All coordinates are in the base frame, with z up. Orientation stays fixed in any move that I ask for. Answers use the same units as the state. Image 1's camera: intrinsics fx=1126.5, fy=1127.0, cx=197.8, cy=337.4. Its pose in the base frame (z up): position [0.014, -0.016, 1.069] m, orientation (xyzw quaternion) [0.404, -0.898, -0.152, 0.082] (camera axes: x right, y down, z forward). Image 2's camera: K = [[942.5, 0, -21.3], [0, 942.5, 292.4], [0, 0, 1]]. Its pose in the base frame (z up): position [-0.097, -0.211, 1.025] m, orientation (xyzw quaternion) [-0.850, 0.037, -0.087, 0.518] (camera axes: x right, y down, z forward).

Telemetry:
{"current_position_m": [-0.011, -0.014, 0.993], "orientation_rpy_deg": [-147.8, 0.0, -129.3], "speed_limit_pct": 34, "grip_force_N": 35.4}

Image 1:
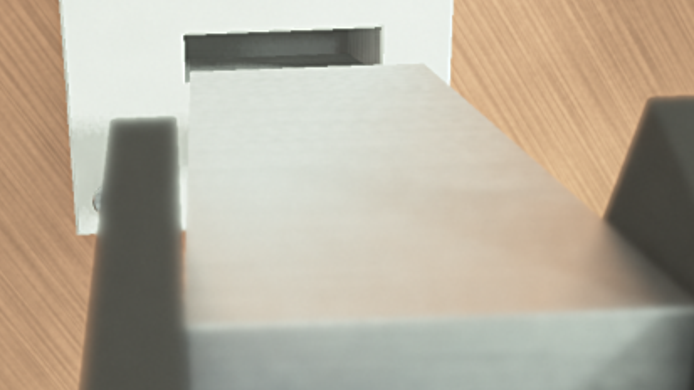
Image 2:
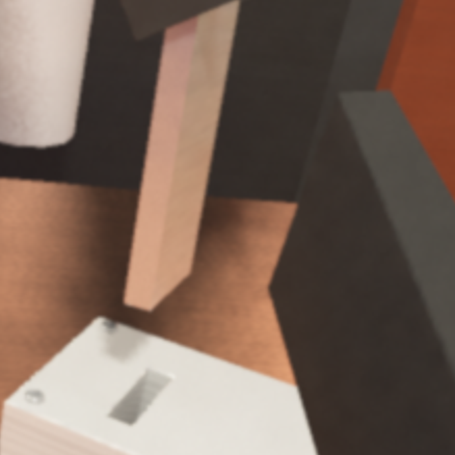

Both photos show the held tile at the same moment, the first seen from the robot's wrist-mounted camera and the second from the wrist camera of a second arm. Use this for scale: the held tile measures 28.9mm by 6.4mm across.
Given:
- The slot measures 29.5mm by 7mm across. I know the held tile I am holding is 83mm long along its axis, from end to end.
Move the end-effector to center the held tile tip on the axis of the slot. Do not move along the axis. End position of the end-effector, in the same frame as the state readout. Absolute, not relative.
[-0.010, -0.015, 0.993]

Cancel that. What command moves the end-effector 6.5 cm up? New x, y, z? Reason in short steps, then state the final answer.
Now at [-0.011, -0.014, 0.993]
Move by [0.000, 0.000, 0.065]
x: -0.011 + 0.000 = -0.011
y: -0.014 + 0.000 = -0.014
z: 0.993 + 0.065 = 1.058
Answer: [-0.011, -0.014, 1.058]
